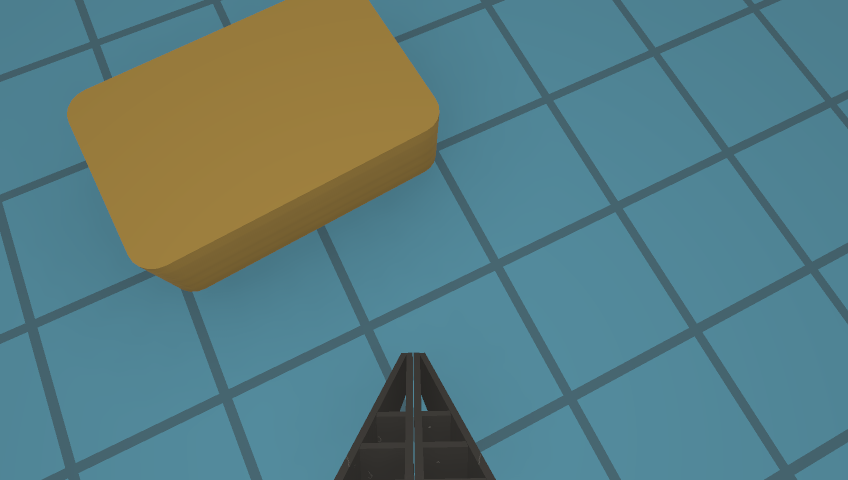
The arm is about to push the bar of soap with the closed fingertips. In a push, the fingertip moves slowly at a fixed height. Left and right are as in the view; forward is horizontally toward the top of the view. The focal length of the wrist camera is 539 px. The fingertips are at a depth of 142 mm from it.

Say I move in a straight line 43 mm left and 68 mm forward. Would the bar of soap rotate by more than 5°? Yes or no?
No
